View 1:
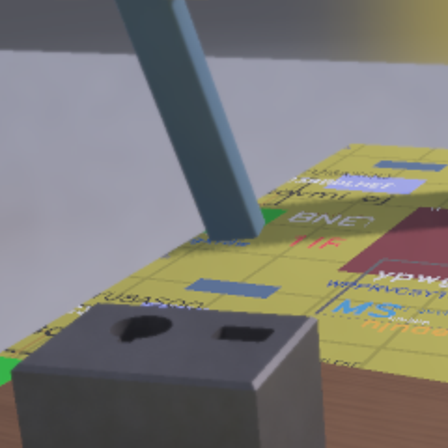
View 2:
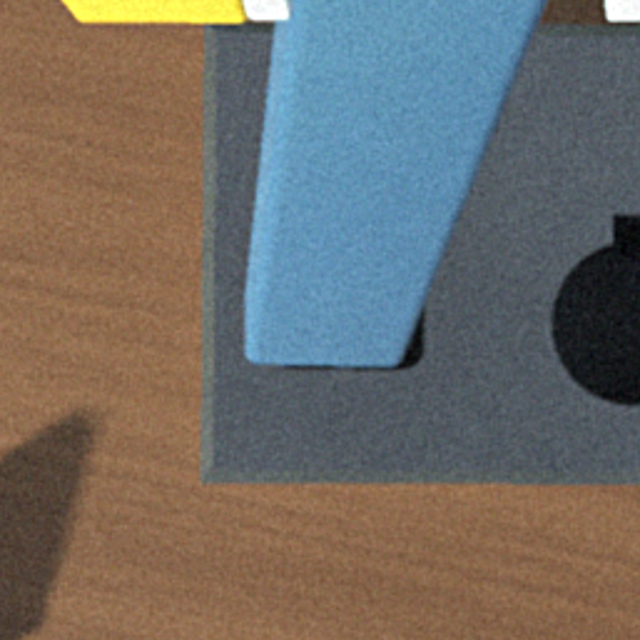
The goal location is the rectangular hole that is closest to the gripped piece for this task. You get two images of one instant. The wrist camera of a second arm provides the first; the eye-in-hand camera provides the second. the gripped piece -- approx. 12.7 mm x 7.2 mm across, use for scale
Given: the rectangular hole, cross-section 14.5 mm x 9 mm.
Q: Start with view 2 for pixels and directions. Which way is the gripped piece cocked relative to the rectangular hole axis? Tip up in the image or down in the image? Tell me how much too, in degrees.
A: down, 18°

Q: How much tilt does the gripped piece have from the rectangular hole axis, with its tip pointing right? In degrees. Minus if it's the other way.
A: -7

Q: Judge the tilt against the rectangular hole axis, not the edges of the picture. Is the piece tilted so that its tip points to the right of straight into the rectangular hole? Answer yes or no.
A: no

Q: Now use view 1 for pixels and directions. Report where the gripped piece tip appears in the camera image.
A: (237,231)

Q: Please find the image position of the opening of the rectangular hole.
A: (242,333)

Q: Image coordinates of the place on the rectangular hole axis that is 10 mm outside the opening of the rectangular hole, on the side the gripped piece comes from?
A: (239,295)

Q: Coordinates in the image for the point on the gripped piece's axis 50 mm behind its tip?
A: (165,42)

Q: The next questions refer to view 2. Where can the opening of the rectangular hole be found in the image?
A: (348,321)

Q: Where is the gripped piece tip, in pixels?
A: (324,322)

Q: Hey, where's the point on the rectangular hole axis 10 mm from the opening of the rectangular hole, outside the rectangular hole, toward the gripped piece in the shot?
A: (344,322)

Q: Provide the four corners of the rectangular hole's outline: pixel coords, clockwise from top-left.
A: (273,273), (425,274), (424,369), (272,368)

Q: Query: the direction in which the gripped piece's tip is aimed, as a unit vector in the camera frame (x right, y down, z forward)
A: [-0.15, 0.32, 0.94]

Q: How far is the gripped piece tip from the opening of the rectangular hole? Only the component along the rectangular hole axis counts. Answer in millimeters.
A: 26.2 mm

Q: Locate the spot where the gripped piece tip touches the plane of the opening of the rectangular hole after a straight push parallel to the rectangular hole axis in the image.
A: (339,321)

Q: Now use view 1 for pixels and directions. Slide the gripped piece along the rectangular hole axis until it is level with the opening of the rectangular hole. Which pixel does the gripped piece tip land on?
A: (246,334)
